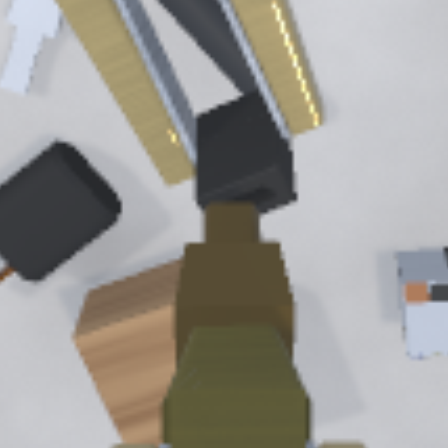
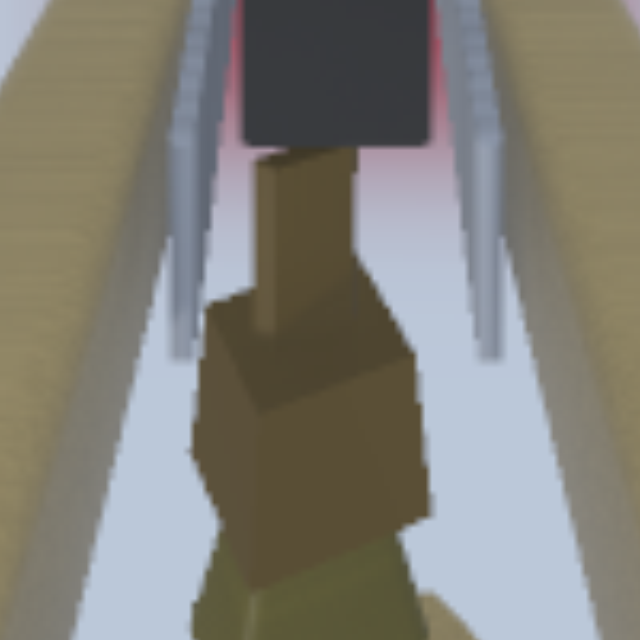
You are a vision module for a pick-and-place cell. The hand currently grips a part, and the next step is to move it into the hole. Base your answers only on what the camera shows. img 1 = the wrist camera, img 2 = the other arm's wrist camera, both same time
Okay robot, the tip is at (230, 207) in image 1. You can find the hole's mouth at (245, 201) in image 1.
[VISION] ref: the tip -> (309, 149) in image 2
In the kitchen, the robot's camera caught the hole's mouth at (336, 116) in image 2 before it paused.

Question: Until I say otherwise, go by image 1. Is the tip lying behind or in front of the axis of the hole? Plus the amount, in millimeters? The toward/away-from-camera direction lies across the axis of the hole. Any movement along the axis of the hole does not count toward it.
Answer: In front, 0.2 mm

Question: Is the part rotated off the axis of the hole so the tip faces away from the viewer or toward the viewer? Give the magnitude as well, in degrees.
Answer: Toward, 2 degrees

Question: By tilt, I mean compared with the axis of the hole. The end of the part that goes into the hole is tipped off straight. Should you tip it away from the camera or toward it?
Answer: away

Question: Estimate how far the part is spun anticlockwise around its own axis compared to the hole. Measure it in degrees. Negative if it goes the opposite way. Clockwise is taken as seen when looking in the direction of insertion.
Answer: -24

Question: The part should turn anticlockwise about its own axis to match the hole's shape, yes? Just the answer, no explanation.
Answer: Yes

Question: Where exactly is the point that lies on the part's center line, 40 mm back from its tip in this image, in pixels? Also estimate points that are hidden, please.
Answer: (236, 426)

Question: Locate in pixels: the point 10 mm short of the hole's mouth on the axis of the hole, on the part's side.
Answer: (247, 243)

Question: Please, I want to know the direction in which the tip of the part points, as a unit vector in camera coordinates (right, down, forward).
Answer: [-0.03, -0.43, 0.90]

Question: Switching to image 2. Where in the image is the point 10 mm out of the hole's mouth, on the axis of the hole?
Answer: (336, 245)

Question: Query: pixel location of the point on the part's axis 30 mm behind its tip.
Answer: (309, 512)

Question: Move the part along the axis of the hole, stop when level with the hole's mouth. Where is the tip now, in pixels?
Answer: (309, 126)

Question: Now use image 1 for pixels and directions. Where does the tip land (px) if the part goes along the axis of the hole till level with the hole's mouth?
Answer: (230, 200)

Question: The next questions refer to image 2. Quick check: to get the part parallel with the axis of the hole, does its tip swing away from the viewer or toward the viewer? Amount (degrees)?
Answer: Away, 2 degrees

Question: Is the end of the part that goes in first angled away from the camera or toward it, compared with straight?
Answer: toward
